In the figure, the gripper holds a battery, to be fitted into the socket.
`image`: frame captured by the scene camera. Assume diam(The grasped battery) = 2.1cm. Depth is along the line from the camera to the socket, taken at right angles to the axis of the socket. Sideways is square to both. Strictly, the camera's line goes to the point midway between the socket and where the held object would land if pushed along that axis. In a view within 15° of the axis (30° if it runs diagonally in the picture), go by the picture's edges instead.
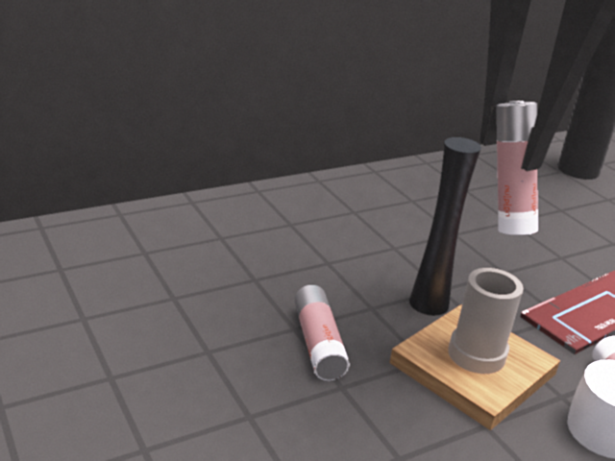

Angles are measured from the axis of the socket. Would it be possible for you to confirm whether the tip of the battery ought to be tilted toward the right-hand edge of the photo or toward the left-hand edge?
It ought to be tilted toward the left-hand edge.

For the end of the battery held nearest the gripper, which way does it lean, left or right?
left

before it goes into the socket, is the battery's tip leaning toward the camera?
yes

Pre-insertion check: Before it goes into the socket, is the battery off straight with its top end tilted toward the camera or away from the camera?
Its top end is tilted 15° away from the camera.
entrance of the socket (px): [495, 282]
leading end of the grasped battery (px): [517, 231]
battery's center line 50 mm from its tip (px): [516, 140]
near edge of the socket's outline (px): [492, 293]
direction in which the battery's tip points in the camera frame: [0.07, 0.97, 0.21]
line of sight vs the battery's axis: 78°

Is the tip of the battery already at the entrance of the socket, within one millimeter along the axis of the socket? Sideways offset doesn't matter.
no
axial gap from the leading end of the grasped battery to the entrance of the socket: 35.6 mm
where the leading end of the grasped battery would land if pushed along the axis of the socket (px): [503, 283]
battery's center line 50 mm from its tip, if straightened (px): [540, 148]
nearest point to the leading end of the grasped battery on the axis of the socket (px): [509, 230]
